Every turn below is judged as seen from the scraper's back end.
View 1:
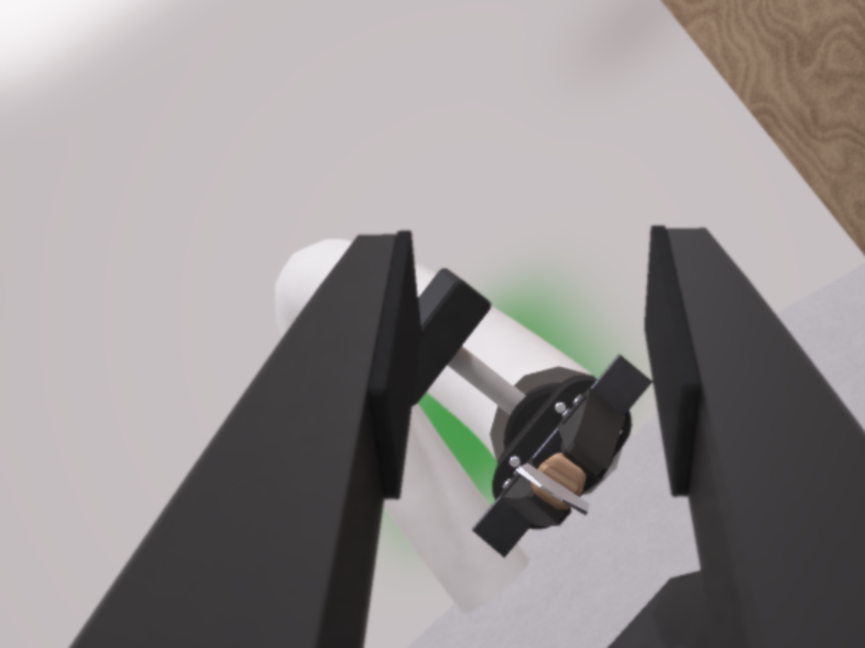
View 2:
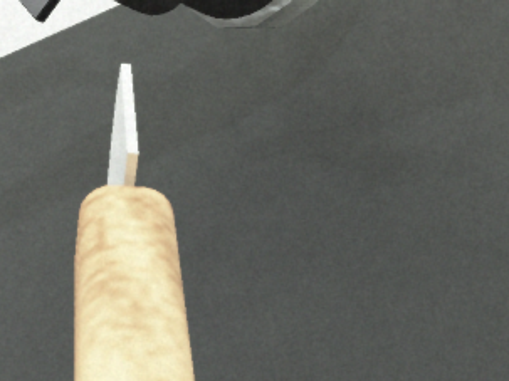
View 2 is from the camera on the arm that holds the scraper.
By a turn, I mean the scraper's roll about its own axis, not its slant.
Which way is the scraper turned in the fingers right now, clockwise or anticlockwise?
clockwise
